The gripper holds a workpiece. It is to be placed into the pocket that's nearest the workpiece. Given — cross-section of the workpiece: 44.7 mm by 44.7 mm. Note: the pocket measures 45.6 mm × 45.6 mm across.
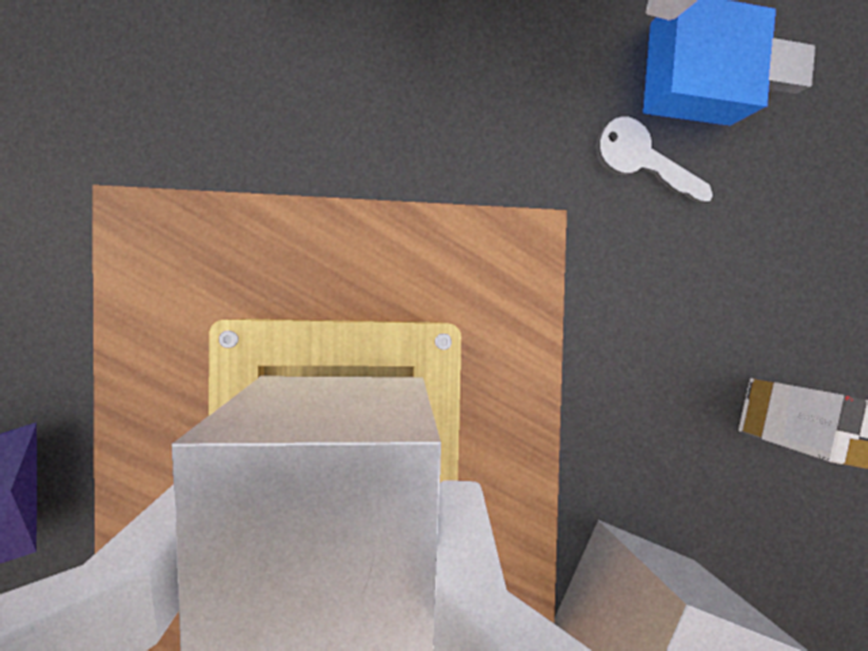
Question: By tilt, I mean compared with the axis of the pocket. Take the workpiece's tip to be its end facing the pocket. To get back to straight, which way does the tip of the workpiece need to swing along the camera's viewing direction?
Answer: Away from the camera

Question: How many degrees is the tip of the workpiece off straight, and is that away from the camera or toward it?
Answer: 5°, toward the camera

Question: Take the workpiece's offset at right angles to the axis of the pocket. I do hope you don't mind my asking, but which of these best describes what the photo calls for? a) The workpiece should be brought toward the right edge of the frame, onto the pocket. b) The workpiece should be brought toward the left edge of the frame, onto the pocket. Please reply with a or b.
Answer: b

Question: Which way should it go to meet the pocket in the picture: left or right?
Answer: Left

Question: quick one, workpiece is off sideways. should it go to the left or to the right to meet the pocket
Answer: to the left

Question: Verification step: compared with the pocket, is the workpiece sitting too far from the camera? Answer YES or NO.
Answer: YES

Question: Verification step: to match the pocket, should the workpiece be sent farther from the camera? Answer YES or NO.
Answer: NO
